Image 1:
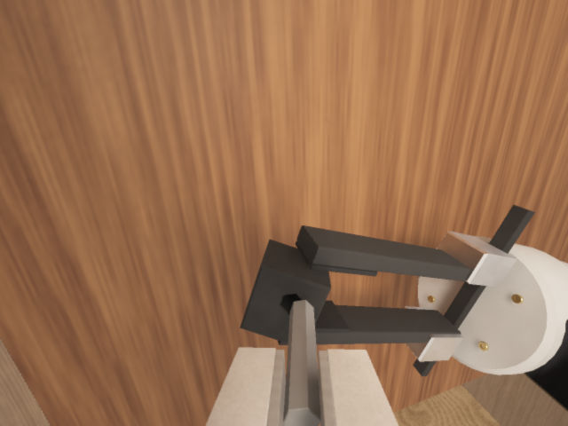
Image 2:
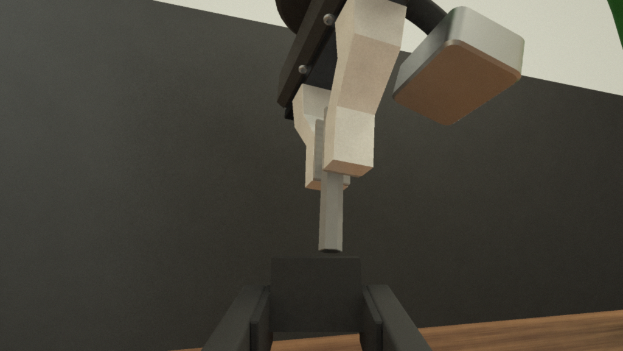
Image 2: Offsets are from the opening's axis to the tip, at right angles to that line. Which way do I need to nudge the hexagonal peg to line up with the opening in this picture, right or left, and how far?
Left, 1.5 mm
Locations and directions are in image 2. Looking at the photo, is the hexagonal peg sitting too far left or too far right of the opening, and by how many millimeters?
Too far right, 1.5 mm
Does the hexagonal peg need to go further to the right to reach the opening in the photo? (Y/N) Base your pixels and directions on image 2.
N
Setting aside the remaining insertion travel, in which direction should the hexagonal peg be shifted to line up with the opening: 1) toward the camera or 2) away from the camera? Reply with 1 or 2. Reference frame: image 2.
2
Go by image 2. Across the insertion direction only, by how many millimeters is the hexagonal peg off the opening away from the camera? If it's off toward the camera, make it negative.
-3.6 mm
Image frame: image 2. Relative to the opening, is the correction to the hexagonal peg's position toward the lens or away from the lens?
Away from the lens
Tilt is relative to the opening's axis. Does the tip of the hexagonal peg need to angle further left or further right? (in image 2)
Further right
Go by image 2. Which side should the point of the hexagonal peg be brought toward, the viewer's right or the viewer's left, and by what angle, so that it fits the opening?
The viewer's right, 3°
